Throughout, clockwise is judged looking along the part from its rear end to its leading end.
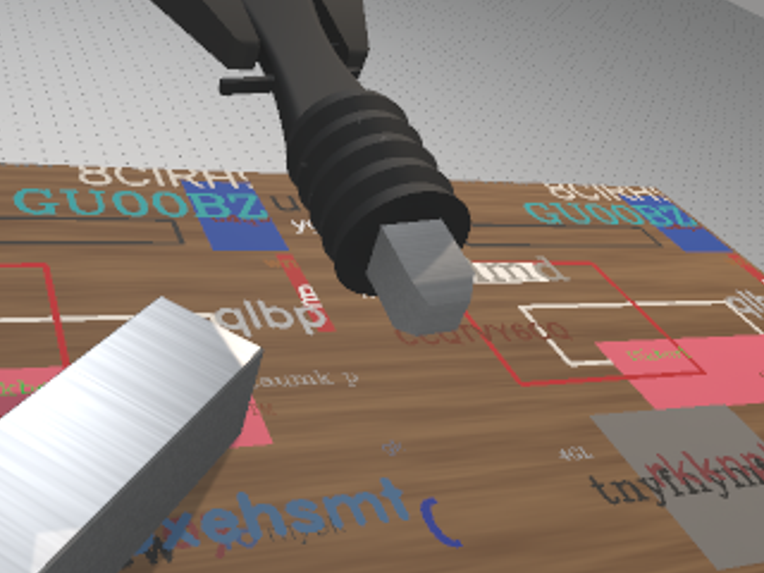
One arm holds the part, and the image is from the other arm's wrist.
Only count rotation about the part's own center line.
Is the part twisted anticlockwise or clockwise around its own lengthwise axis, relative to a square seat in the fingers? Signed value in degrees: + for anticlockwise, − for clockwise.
-8
